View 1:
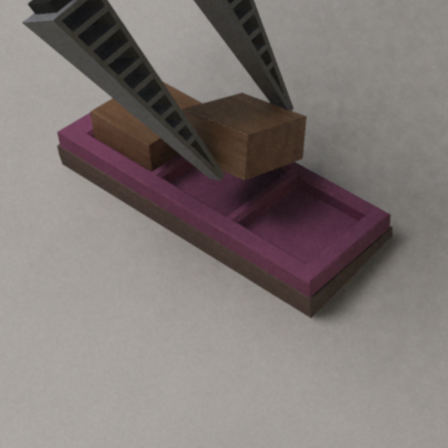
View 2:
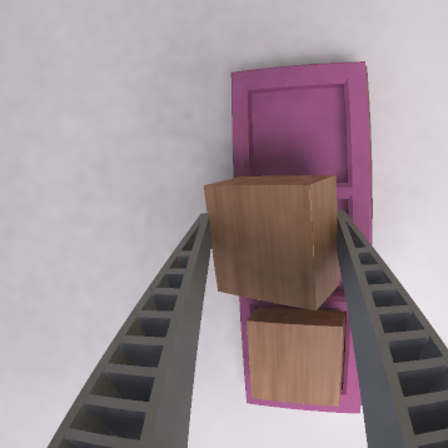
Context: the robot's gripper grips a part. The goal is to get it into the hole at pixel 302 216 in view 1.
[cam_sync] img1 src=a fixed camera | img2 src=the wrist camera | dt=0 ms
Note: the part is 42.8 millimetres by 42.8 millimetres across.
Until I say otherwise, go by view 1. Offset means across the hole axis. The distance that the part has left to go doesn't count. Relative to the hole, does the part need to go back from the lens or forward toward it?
Forward toward the lens, 28.2 mm.

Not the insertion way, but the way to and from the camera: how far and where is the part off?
28.2 mm too far from the camera

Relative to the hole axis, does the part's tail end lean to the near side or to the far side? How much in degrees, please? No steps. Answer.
far side, 18 deg

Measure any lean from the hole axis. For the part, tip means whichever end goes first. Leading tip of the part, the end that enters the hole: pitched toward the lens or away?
Toward the lens

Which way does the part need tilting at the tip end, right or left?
Right

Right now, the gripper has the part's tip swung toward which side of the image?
Left
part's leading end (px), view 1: [242, 156]
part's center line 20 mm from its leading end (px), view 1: [244, 118]
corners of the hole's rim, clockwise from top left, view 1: [237, 219], [297, 174], [365, 212], [307, 261]
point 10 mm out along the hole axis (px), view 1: [302, 201]
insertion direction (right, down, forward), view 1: [-0.07, 0.74, 0.67]
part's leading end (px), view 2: [288, 228]
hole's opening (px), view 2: [295, 133]
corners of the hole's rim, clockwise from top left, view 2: [246, 89], [343, 82], [347, 182], [248, 184]
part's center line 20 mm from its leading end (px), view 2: [261, 243]
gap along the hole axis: 15.9 mm
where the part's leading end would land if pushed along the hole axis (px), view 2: [295, 223]
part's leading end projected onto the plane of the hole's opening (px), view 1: [243, 180]

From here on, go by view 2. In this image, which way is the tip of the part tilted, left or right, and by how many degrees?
Right, 17 degrees

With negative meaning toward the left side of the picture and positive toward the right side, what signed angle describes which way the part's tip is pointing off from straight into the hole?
+17°
